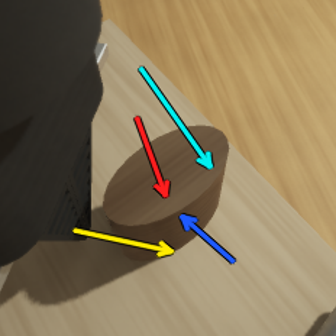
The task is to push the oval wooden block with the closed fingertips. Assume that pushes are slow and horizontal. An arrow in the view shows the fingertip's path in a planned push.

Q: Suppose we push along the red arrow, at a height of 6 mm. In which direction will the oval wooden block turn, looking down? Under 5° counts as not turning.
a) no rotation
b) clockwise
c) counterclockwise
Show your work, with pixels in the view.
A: The push goes from (137, 118) to (165, 195).
In the view, it goes mostly down.
The center of mass is at (170, 196). Projected to the push's height, it's at (170, 210).
The push's line passes through the center of mass.
Pushing down, through the center of mass, slides it with almost no turn.
Answer: a
